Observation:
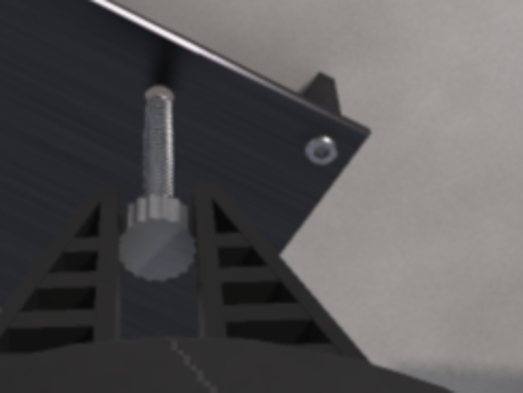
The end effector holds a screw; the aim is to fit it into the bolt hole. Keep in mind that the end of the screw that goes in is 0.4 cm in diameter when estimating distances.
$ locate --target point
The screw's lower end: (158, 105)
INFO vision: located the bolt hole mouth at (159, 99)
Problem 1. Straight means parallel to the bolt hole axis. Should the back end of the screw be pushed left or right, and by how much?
Left, 3°
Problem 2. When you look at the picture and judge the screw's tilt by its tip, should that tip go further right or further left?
The tip should go further right.
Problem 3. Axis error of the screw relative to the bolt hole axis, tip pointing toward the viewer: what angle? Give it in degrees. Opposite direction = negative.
-1
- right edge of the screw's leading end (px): (171, 105)
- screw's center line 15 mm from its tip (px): (158, 171)
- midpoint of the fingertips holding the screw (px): (156, 217)
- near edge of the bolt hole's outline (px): (160, 86)
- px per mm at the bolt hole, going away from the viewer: 5.7
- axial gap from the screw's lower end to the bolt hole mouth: 1.5 mm
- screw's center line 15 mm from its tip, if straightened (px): (152, 171)
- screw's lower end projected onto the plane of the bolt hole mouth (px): (159, 99)
